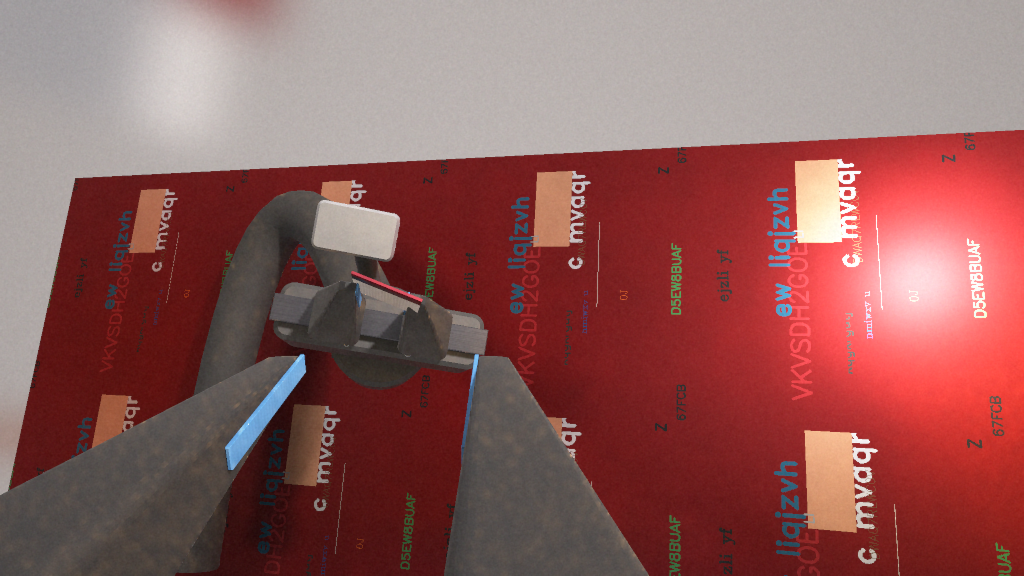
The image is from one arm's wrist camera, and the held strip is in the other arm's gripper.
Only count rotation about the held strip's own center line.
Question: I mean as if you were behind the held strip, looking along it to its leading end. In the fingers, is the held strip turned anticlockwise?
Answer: yes
